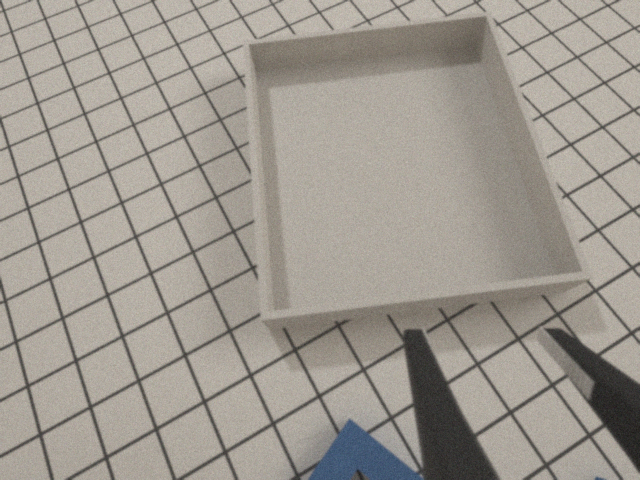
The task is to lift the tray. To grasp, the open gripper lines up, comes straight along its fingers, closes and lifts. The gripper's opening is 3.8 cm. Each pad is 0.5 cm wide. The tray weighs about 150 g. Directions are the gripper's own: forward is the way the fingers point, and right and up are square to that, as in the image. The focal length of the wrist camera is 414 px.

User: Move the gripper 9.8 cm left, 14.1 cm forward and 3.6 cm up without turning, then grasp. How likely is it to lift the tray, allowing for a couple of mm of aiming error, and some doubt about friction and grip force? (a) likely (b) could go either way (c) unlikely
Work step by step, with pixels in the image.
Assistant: Open fingertips: [225, 170] and [284, 169]
Their height above the table: 0.5 cm
Way in: clear.
The fingers overlap it by 3.0 cm from their tips.
Width at the pads: 0.6 cm
Once gripped, the pads press on it head-on.
Weight: about 150 g
Center of mass: [388, 161]
The pads can hold that.
Answer: a

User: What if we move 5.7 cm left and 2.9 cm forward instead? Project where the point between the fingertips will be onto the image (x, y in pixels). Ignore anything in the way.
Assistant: [313, 298]

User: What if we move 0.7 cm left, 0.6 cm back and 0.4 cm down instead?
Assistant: [462, 354]

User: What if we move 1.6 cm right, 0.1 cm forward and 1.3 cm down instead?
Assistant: [520, 365]

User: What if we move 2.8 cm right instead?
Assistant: [566, 333]

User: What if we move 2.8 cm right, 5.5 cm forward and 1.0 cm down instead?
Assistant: [499, 290]

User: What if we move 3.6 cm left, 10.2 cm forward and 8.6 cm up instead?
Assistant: [356, 80]

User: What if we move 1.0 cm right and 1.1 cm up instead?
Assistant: [513, 304]

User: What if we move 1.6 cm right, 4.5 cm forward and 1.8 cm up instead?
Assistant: [486, 240]
